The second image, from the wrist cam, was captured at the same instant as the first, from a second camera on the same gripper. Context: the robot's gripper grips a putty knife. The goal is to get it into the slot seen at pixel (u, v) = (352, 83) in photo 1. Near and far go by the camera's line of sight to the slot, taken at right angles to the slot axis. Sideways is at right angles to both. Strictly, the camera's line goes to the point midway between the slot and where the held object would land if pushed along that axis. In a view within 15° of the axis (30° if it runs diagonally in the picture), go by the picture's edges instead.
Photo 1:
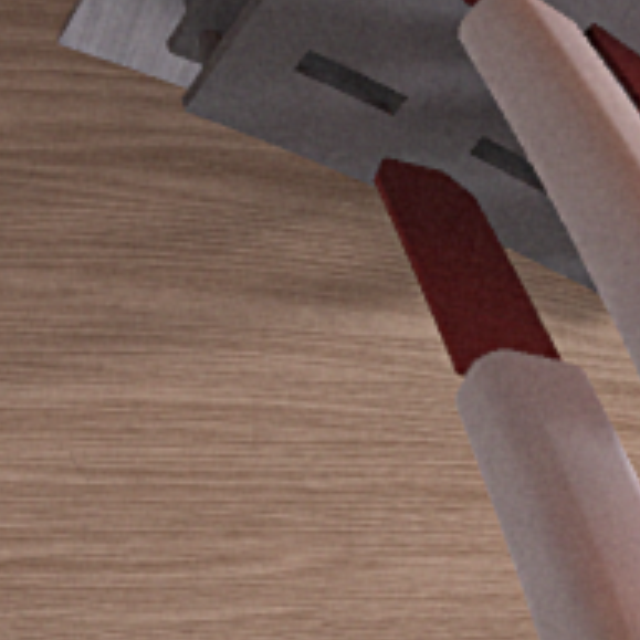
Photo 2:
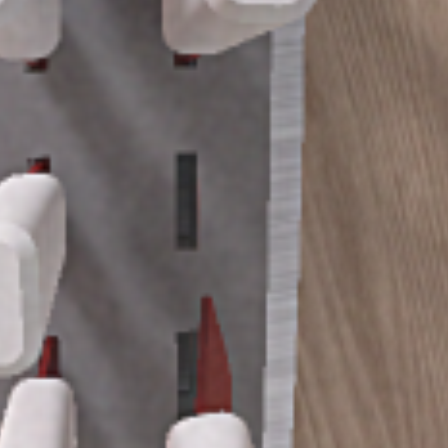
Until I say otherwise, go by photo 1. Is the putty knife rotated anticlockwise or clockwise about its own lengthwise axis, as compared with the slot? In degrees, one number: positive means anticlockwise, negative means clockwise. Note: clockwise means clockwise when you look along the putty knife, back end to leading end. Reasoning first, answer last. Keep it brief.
Across its leading end, its midline runs from [382, 158] to [443, 172]
Matched to the slot, that would run from [386, 151] to [439, 179]
So it's rolled about 15° anticlockwise
Answer: 15
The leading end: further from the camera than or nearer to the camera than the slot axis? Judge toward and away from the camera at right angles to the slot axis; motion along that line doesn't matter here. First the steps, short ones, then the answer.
Photo 1: leading end at [413, 165], slot at [352, 83]
Photo 2: leading end at [216, 323], slot at [187, 377]
Let g be the gap along the axis, d the offset away from photo 1's camera, and s the offset to the right in photo 1
s ≈ 3.7 mm
In photo 1 it looks 17.9 mm out along the axis: 0.61 g + 0.79 d - 0.01 s = 17.9
In photo 2 it looks -9.7 mm out along the axis: 0.31 g - 0.63 d - 0.72 s = -9.7
Solving: g = 9.1 mm, d = 15.7 mm
Answer: further
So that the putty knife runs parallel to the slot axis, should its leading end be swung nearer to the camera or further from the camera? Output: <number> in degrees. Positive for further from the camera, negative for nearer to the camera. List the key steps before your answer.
If it were straight, the putty knife would be seen about 43° from end-on
It's seen about 33° from end-on
Its back end leans 43 - 33 = 10° nearer to the camera, so its leading end points further from the camera
Answer: -10
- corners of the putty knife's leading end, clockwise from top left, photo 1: [383, 156], [444, 171], [442, 174], [381, 160]
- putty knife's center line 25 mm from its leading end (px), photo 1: [451, 240]
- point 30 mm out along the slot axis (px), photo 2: [200, 421]
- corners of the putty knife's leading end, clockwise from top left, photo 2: [207, 298], [211, 297], [225, 347], [221, 347]
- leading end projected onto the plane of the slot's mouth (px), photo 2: [212, 313]
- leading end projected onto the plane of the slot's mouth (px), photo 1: [399, 135]
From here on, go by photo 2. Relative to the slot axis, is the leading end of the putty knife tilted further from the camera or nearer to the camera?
nearer
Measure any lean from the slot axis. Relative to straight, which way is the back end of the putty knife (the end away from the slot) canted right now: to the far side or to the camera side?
Far side
